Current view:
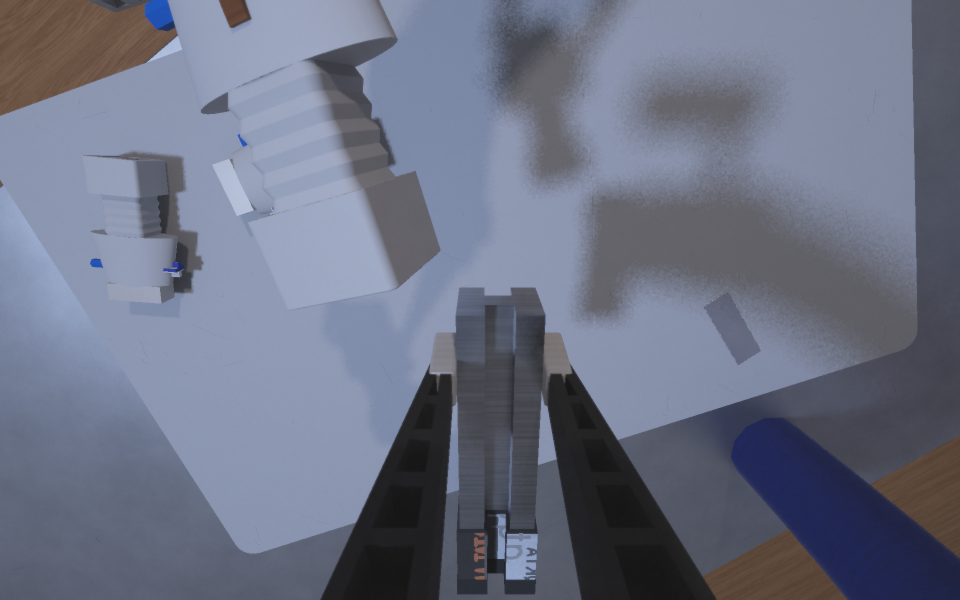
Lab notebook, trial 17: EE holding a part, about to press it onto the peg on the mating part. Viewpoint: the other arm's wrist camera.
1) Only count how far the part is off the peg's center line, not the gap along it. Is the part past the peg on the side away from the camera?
Yes

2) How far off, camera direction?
5 mm too far from the camera.
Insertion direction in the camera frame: [0.00, 0.94, 0.34]

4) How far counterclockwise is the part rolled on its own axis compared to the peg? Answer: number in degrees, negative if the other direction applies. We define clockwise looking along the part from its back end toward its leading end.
-15
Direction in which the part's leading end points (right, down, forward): [0.27, 0.91, 0.32]
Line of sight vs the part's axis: 78 deg

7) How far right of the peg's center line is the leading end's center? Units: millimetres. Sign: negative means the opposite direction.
-33

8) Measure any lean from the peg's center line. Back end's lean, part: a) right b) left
b

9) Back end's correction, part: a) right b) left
a
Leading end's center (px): (369, 278)
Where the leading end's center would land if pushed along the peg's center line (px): (370, 298)
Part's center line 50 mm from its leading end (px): (290, 70)
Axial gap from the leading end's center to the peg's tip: 5 mm

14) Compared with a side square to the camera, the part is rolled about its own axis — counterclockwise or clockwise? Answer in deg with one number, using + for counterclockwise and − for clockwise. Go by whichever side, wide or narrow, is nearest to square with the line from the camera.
-33
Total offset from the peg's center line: 33 mm
